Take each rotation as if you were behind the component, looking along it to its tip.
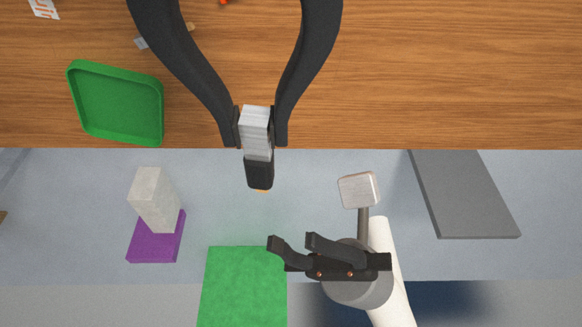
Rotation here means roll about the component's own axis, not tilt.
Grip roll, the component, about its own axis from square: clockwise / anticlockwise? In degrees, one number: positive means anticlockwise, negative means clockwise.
-8.1
